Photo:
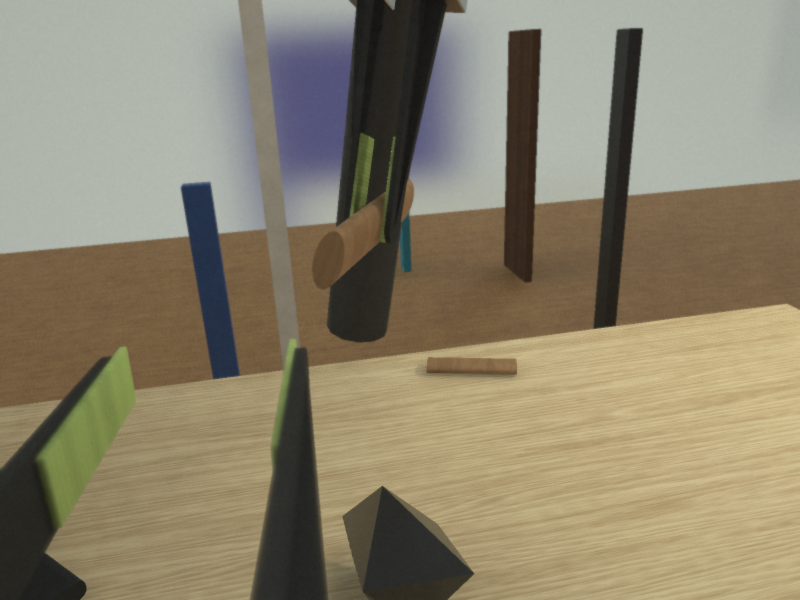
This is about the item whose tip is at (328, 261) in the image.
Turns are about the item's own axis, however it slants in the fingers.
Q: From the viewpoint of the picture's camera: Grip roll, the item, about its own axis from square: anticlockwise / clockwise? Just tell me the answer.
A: clockwise
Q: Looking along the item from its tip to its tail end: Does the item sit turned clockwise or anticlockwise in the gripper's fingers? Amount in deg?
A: clockwise, 17°
